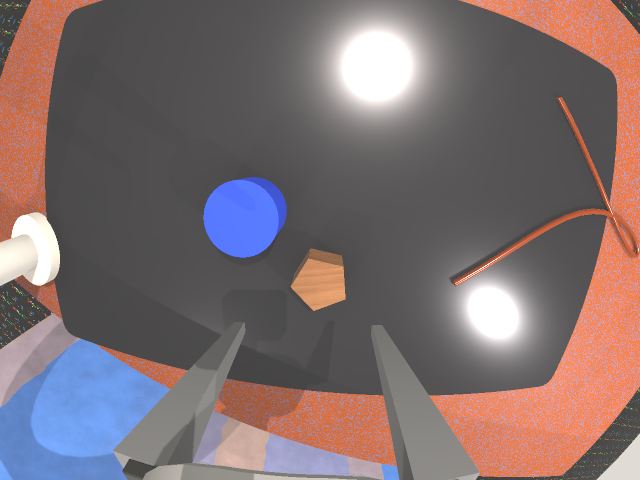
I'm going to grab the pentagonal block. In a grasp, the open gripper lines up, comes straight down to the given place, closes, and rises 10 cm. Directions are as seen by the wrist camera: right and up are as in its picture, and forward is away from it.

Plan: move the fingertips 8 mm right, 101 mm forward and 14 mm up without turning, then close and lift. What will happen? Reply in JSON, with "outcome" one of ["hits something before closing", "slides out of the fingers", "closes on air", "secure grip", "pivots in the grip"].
{"outcome": "secure grip"}

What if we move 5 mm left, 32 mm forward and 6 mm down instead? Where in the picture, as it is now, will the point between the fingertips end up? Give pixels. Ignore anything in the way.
(301, 324)

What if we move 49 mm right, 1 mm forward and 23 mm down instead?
(394, 365)

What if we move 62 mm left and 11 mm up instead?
(196, 305)

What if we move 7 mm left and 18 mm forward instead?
(297, 320)

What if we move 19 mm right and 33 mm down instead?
(342, 384)

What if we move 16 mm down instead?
(307, 356)

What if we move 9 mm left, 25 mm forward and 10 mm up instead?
(294, 302)

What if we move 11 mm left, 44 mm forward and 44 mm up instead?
(292, 245)
